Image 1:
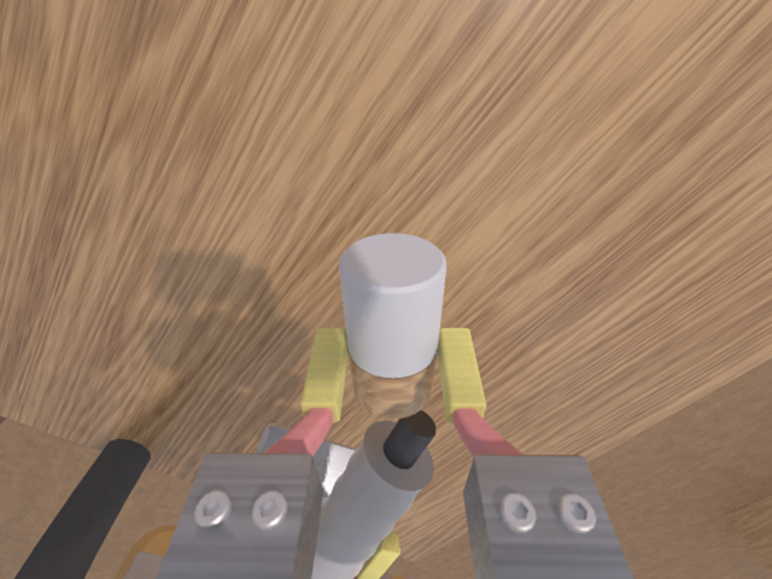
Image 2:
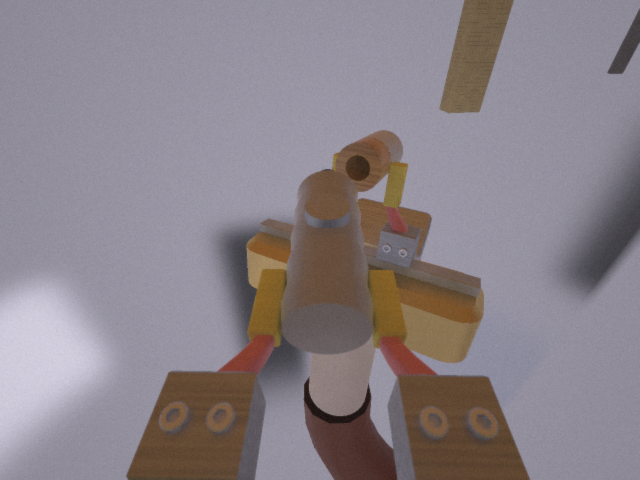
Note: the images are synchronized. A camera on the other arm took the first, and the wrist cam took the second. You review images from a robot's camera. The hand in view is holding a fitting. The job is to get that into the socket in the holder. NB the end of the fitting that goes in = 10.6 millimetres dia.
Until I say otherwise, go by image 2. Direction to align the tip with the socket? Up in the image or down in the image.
up
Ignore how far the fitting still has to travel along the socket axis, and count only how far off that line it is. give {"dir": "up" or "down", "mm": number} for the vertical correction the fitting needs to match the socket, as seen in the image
{"dir": "up", "mm": 2}
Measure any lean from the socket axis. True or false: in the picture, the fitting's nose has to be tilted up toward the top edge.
False
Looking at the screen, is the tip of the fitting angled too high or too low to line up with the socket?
Too high
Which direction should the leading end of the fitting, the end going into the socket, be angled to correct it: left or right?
right
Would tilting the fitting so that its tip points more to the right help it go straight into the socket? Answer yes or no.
yes
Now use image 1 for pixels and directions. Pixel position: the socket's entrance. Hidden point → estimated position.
(392, 382)
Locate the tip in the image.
(420, 422)
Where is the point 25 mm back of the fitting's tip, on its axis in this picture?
(382, 476)
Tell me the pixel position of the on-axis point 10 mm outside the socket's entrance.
(392, 405)
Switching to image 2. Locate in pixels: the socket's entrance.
(357, 168)
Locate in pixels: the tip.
(327, 180)
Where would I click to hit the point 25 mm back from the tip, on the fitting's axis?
(327, 216)
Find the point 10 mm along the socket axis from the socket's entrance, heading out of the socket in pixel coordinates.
(348, 174)
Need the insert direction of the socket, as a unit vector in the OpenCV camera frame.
[0.45, -0.43, 0.78]
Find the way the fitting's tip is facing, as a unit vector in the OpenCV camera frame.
[0.02, -0.65, 0.76]
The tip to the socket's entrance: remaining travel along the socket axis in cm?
1.4 cm
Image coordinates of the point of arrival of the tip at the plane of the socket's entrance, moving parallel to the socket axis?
(340, 171)
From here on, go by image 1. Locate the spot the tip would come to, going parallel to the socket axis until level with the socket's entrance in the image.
(422, 391)
